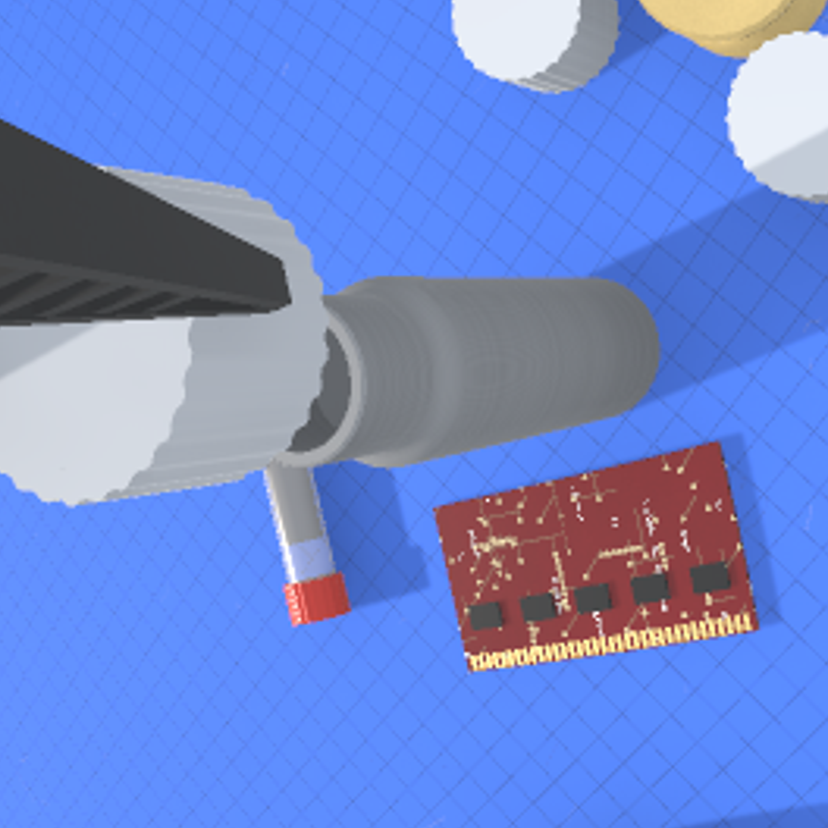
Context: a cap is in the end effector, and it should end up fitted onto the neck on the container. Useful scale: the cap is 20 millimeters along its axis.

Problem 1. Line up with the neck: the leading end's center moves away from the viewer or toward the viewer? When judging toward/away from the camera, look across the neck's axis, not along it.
away

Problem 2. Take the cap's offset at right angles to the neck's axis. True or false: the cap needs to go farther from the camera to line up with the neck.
True

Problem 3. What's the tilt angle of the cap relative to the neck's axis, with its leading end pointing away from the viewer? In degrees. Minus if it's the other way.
+4

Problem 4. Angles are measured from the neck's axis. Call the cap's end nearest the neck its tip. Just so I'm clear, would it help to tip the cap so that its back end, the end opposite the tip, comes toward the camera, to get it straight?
No

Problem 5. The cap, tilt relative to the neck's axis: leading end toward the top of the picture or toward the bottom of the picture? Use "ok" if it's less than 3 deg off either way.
ok

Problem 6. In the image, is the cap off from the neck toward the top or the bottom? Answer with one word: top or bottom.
top

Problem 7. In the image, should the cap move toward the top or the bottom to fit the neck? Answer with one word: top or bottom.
bottom
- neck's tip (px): (293, 382)
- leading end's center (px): (201, 334)
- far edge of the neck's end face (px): (231, 386)
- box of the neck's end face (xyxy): [230, 299, 361, 464]
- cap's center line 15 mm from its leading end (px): (100, 333)
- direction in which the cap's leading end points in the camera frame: [0.64, 0.00, 0.77]
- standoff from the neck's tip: 45.5 mm
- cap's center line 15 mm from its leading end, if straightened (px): (93, 339)
